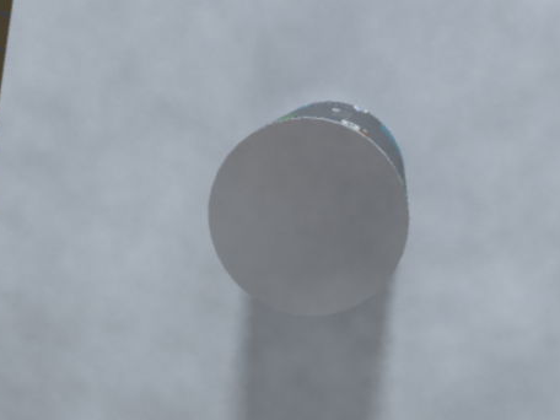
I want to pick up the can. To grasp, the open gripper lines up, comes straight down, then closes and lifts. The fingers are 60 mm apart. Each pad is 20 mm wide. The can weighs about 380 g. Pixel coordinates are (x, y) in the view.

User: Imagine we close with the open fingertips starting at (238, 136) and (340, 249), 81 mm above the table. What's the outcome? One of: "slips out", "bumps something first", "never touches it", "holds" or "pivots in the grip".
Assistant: bumps something first
